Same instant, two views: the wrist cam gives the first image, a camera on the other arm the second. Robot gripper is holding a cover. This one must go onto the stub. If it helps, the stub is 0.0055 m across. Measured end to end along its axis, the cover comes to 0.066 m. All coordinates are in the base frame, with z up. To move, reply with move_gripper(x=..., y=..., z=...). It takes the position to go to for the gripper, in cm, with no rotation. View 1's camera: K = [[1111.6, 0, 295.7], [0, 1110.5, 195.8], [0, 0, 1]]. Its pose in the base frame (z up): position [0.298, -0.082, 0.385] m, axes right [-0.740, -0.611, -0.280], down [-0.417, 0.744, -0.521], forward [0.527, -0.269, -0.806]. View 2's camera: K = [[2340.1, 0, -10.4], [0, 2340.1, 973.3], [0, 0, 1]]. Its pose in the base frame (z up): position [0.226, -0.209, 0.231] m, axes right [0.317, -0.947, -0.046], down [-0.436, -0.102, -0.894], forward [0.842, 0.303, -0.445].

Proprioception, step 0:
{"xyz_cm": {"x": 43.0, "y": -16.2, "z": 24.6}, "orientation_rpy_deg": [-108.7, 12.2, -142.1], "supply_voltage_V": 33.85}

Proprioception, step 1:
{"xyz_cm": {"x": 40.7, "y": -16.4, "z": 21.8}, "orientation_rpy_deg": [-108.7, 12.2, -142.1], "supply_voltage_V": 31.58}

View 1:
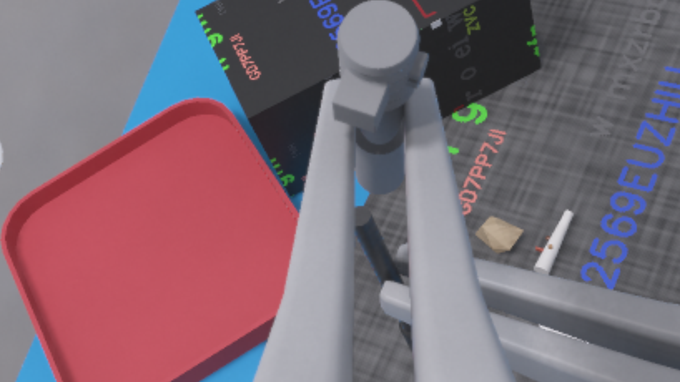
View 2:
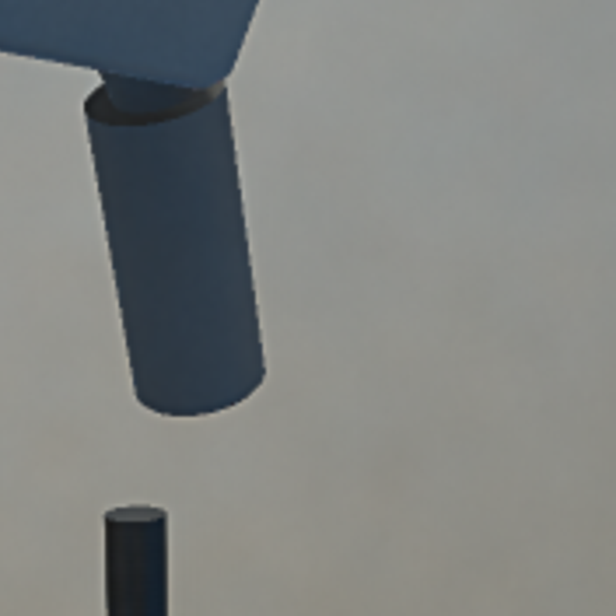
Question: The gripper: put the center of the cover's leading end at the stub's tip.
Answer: move_gripper(x=41.1, y=-15.7, z=20.6)
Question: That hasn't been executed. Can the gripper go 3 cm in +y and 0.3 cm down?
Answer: move_gripper(x=40.7, y=-13.4, z=21.5)
